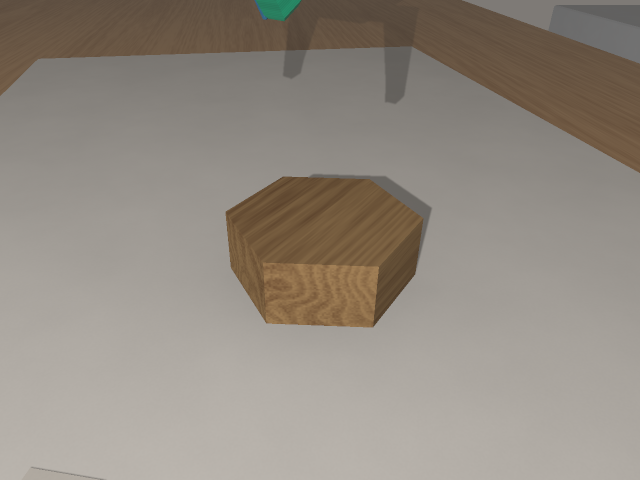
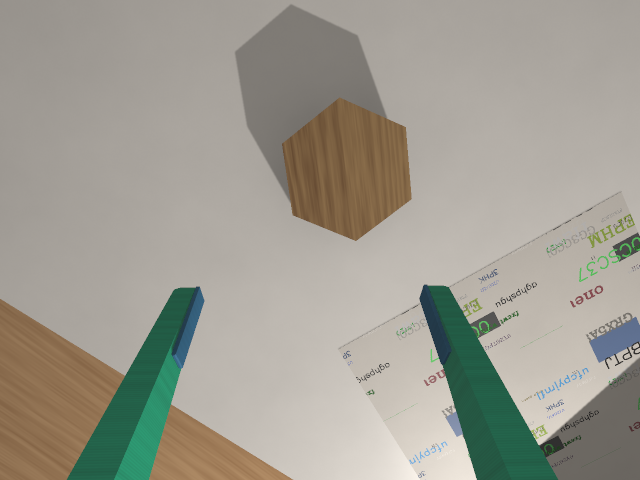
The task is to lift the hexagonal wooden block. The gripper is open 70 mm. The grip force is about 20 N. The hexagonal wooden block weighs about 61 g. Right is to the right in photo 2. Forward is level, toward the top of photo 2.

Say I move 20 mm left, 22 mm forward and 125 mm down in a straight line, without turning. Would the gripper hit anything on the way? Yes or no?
Yes
